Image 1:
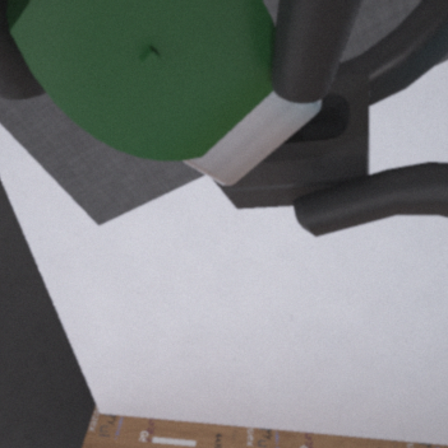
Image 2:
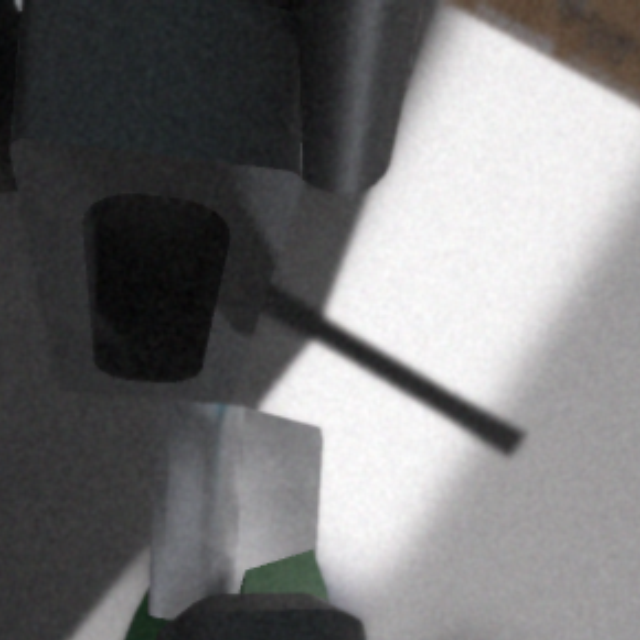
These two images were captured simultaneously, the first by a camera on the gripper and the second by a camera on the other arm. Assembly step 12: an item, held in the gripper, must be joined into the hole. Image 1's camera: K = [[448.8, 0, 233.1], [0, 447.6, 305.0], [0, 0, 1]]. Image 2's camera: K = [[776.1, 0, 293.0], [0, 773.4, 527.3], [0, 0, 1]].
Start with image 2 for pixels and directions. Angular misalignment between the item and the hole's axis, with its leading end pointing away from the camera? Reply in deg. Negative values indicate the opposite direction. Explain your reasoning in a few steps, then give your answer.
If it were straight, the item would be seen about 68° from end-on
It's seen about 87° from end-on
Its tail end leans 87 - 68 = 19° away from the camera, so its leading end points towards the camera
Final answer: -19
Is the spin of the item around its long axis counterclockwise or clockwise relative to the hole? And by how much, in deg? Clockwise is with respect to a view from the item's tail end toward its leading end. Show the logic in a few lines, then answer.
Across its leading end, its midline runs from x=218, y=415 to x=289, y=417
Matched to the hole, that would run from x=215, y=413 to x=290, y=419
So it's rolled about 29° counterclockwise
Final answer: counterclockwise, 29°
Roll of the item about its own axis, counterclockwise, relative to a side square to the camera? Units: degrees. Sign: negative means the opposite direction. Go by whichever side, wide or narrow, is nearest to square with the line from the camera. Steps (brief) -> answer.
Across its leading end, its midline runs from x=218, y=415 to x=289, y=417
Square to the camera, that would run from x=215, y=414 to x=291, y=418
So it's rolled about 20° counterclockwise
Final answer: +20
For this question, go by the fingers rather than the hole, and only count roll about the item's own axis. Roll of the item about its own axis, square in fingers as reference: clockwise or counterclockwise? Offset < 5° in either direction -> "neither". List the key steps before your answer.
Across its leading end, its midline runs from x=218, y=415 to x=289, y=417
Square in the fingers, that would run from x=215, y=414 to x=291, y=419
So it's rolled about 25° counterclockwise
Final answer: counterclockwise
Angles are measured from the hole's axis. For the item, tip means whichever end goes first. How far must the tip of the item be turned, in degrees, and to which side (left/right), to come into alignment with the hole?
2 degrees, left
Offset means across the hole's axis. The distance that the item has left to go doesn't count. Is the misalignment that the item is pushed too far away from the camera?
Yes
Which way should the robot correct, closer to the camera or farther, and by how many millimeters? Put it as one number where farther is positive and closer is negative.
-1.1 mm
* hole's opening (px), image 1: x=280, y=122
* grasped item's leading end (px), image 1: x=267, y=139
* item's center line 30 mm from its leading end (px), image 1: x=119, y=14
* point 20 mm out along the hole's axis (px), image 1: x=252, y=43
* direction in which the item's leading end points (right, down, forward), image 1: [0.59, 0.15, 0.80]
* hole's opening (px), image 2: x=152, y=308
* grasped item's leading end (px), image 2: x=253, y=416
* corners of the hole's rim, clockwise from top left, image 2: x=78, y=186, x=237, y=205, x=198, y=385, x=95, y=378
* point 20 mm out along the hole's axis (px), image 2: x=145, y=602
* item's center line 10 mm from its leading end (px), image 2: x=245, y=562
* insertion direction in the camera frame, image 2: [-0.02, -0.97, 0.24]
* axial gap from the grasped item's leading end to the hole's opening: 7.2 mm
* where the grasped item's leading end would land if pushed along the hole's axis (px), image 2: x=252, y=320
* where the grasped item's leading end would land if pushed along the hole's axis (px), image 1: x=276, y=159
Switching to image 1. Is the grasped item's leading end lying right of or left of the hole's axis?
left
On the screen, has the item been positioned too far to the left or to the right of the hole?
It has been positioned too far to the left.
